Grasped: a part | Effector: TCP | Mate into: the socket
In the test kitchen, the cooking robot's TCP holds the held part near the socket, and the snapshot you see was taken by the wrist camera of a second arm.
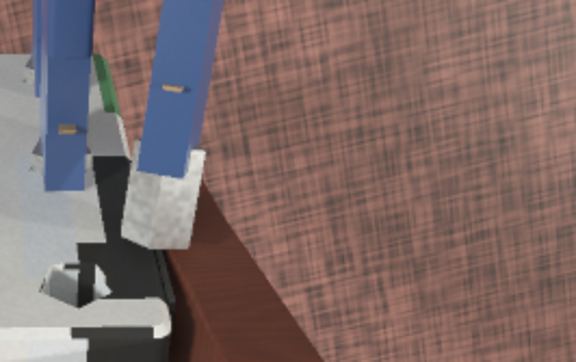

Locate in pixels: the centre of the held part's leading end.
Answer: (155,240)
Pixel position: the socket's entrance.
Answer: (75,283)
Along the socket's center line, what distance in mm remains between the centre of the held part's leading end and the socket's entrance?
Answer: 1.5 mm
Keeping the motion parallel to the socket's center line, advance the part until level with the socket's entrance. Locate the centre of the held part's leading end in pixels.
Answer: (154,248)
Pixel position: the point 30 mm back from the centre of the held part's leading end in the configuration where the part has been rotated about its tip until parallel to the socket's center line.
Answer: (176,50)
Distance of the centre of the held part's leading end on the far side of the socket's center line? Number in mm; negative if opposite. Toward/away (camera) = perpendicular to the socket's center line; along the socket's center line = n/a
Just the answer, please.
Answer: 9.6
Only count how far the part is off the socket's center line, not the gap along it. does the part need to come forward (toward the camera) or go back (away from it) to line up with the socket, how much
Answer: forward, 9.6 mm
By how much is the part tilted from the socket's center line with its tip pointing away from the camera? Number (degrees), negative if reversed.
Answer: -20
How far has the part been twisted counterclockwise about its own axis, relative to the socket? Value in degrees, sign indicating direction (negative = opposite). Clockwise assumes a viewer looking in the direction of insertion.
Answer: -19
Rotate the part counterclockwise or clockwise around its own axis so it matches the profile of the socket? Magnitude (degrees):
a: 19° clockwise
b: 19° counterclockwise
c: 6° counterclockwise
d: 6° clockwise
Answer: b
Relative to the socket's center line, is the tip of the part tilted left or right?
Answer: Left
